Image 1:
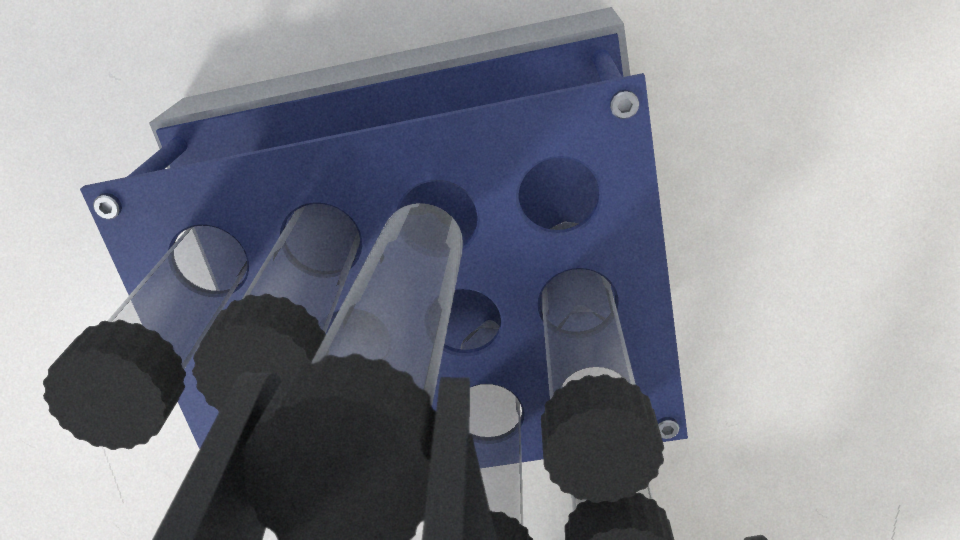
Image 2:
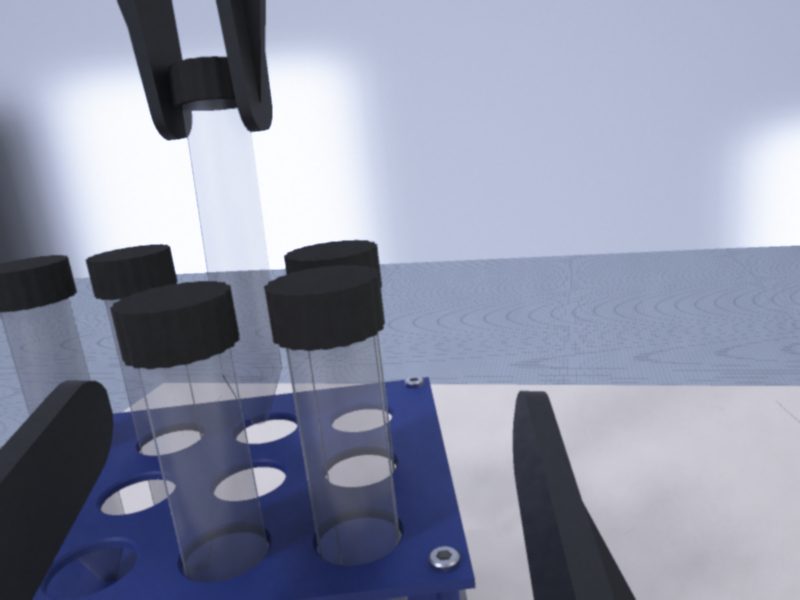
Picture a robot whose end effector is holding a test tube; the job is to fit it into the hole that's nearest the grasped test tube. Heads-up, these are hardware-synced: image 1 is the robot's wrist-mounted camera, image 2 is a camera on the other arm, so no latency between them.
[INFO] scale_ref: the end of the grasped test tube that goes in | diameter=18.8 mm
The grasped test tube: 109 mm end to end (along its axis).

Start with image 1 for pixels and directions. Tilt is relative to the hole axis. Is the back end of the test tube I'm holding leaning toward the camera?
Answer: Yes.

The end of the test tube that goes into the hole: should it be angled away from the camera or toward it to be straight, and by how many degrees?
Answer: Toward the camera, 7°

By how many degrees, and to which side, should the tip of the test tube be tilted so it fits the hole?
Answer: 2° to the left

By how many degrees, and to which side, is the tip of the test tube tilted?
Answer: 2° to the right
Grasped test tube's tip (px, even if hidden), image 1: (429, 222)
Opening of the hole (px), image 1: (437, 219)
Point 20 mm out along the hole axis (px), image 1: (431, 254)
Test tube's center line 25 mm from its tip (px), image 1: (417, 254)
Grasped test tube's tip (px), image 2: (259, 422)
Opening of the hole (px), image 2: (266, 427)
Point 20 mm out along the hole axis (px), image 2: (255, 369)
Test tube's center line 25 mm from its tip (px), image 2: (249, 345)
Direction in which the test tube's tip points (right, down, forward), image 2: [0.10, 0.98, 0.16]
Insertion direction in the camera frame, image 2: [0.10, 0.96, 0.27]
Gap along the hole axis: 1.9 mm
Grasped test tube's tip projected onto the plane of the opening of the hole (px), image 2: (260, 427)
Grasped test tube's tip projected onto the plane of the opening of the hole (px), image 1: (430, 219)
